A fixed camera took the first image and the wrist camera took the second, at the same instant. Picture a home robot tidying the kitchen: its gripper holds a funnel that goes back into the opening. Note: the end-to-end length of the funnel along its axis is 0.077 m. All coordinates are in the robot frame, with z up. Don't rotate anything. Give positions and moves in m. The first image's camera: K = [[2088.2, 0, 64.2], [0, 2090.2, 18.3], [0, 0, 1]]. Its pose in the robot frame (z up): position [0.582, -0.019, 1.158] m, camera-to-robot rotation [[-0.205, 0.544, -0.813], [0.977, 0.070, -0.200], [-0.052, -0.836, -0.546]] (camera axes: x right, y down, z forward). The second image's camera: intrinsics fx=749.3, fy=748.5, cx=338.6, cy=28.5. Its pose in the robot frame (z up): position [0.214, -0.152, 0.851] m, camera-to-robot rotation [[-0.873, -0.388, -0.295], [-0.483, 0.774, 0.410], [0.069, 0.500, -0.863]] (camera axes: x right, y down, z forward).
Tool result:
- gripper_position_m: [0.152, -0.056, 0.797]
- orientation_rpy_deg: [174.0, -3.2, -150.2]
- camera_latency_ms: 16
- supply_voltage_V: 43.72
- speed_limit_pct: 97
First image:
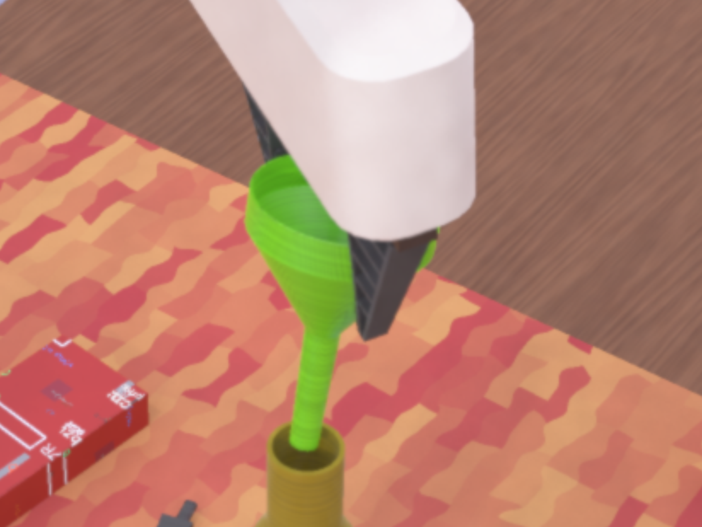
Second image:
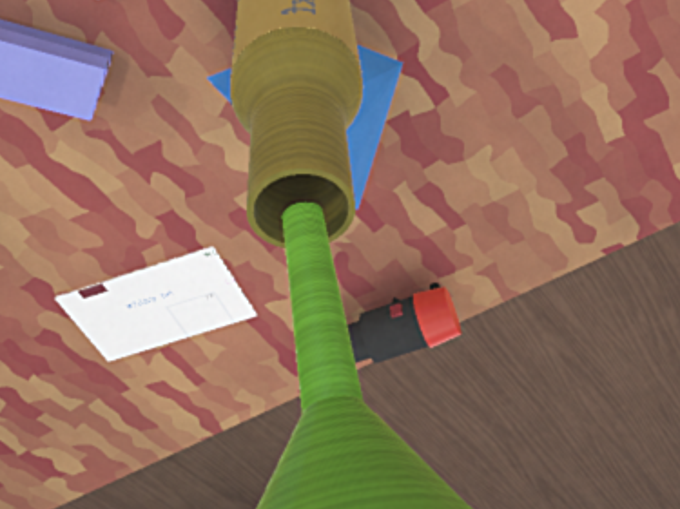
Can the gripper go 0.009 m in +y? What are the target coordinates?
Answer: [0.152, -0.047, 0.797]

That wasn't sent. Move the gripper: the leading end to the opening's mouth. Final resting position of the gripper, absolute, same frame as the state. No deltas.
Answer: [0.152, -0.055, 0.795]
